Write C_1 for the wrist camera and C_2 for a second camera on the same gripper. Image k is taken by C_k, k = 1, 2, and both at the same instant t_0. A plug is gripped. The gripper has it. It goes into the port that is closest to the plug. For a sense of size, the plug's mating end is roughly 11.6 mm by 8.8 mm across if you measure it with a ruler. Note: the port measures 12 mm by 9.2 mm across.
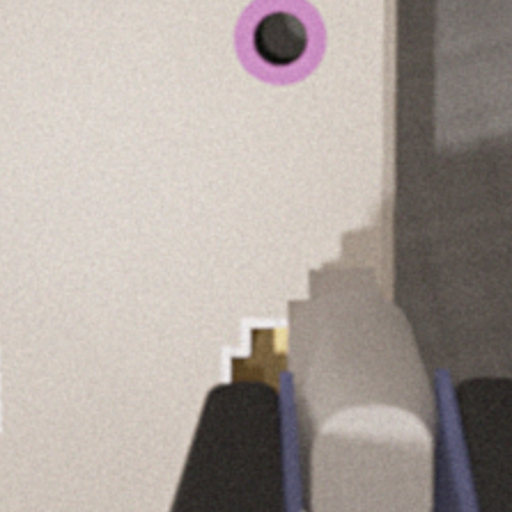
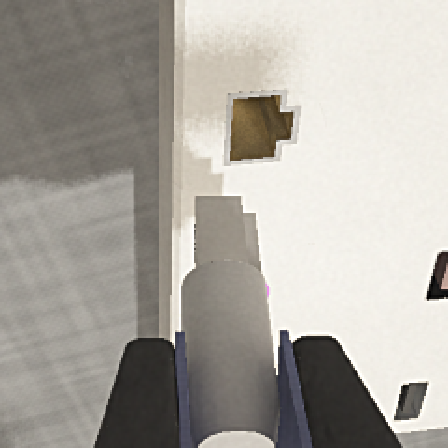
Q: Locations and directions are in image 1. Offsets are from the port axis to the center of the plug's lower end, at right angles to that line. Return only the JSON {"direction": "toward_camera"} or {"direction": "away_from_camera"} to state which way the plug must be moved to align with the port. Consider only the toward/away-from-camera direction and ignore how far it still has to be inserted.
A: {"direction": "away_from_camera"}
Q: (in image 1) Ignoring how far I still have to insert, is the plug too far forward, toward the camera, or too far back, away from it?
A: It's too far forward.
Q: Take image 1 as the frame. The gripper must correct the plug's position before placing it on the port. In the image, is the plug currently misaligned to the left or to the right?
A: To the right
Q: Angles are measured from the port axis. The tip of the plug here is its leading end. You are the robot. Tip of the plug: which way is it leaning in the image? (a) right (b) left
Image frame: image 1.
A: b
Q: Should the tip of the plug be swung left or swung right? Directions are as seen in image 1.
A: It should be swung right.
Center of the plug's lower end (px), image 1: (340, 321)
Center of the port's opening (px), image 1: (281, 379)
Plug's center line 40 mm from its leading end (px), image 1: (369, 468)
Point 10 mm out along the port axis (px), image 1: (273, 406)
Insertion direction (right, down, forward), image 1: [0.11, -0.21, 0.97]
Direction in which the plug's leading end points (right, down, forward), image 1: [0.00, -0.26, 0.96]
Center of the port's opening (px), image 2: (254, 128)
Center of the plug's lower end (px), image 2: (217, 224)
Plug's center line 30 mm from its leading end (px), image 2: (229, 382)
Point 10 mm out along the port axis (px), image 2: (267, 174)
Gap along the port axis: 10.0 mm
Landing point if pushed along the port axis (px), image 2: (206, 178)
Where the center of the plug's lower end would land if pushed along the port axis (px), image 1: (345, 299)
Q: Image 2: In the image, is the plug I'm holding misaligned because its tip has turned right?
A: Yes
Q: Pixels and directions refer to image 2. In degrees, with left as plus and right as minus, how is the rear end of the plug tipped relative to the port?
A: +6°
